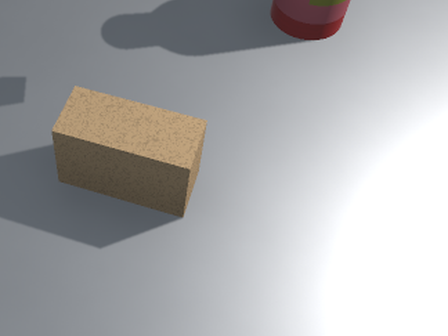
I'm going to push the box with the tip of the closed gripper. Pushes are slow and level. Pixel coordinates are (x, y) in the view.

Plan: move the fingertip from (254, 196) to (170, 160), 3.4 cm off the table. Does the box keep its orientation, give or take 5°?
Yes
